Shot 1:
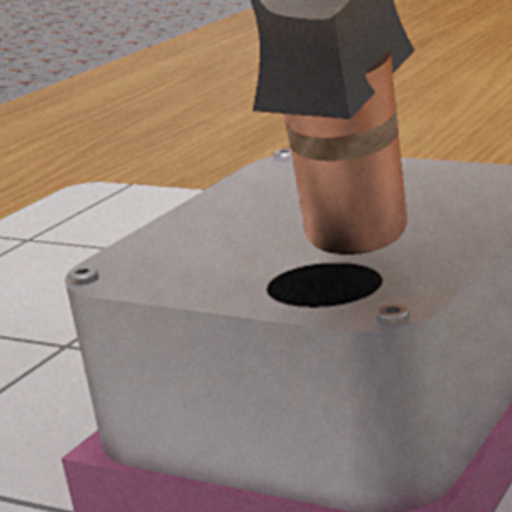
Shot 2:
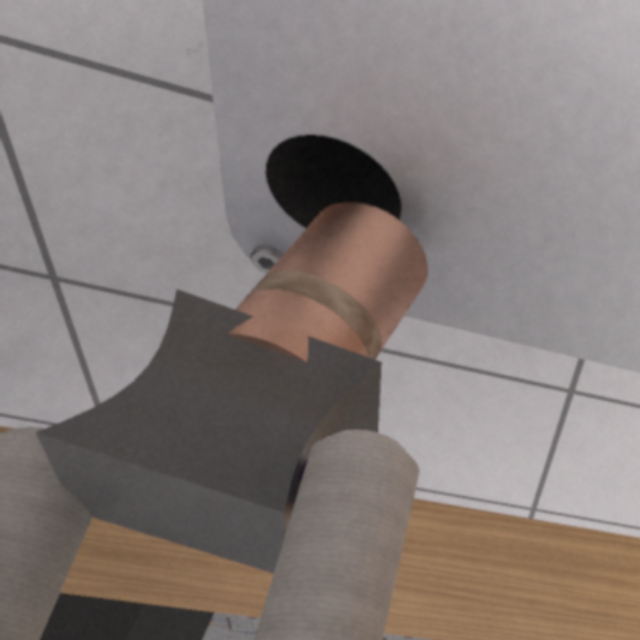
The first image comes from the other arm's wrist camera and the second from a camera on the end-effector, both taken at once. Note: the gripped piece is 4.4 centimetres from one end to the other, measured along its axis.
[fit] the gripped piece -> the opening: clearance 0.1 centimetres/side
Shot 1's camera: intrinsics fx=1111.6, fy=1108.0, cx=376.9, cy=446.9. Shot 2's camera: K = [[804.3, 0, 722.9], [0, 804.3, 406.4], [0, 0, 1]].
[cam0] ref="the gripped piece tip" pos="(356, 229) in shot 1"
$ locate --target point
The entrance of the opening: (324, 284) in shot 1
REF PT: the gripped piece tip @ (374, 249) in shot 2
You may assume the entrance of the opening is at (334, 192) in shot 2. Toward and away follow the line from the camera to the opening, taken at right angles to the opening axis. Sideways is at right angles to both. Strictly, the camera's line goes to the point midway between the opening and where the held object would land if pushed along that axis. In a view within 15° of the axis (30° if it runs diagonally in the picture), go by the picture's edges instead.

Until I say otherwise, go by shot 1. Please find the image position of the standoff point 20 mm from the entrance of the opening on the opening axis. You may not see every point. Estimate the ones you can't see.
(311, 152)

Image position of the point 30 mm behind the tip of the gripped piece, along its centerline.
(329, 32)

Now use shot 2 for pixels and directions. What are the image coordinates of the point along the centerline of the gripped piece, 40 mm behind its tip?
(200, 477)

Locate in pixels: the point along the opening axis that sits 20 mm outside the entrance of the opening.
(285, 287)

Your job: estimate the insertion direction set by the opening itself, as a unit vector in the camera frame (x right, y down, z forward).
[-0.01, -0.76, 0.65]

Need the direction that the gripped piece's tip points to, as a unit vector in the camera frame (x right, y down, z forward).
[0.16, -0.72, 0.67]

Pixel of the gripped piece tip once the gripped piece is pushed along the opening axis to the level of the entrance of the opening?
(386, 221)

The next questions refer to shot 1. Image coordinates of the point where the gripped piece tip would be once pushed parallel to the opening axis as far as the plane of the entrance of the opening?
(359, 268)

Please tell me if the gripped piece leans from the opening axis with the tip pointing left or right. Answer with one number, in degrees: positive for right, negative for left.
+3

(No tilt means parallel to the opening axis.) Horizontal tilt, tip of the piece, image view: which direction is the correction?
Left

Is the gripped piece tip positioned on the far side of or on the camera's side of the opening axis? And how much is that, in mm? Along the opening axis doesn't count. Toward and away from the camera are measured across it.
far side, 5 mm

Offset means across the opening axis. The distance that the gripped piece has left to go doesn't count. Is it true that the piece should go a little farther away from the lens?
No

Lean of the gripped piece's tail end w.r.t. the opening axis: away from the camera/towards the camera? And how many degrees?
towards, 10 degrees

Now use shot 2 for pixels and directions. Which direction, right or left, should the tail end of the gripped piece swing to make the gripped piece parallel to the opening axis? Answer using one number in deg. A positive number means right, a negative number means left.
+9
